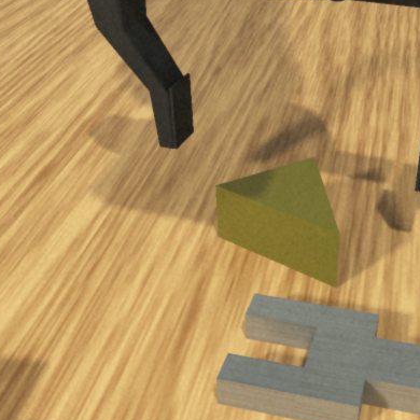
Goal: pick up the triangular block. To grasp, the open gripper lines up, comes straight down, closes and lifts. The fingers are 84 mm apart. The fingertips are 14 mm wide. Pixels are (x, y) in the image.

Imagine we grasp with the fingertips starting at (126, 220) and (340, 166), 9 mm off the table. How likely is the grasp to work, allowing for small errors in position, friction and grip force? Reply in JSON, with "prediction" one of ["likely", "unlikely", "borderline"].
{"prediction": "borderline"}
